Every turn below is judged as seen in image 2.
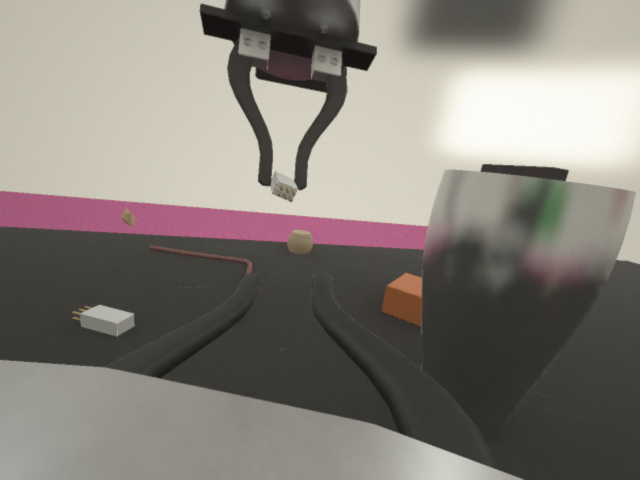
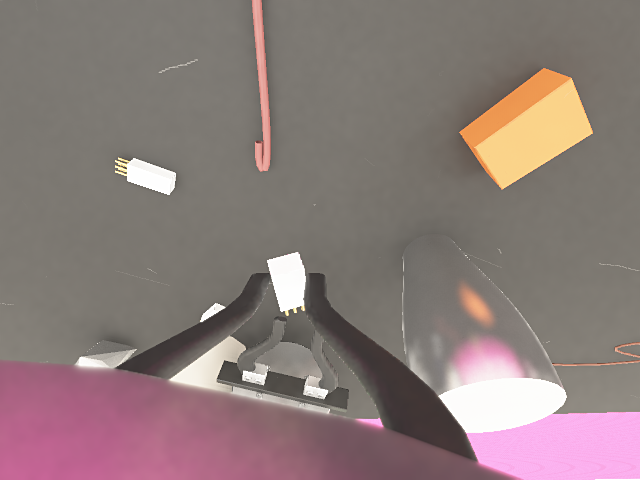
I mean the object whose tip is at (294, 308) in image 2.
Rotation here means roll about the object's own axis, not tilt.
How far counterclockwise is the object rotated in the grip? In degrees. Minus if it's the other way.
18
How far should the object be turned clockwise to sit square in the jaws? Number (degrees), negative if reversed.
18
